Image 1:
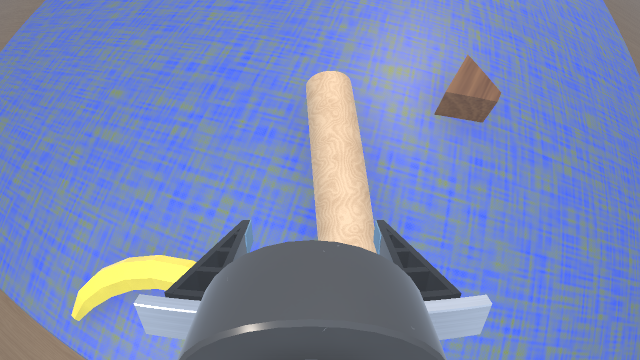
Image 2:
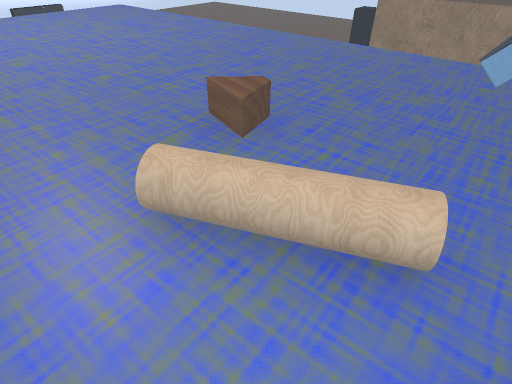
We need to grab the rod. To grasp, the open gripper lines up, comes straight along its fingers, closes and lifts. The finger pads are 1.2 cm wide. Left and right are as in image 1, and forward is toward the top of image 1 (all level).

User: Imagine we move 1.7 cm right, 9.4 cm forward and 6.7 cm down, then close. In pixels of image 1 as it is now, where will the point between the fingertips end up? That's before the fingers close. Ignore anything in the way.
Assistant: [335, 137]

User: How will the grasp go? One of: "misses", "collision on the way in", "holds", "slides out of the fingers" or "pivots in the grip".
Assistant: holds
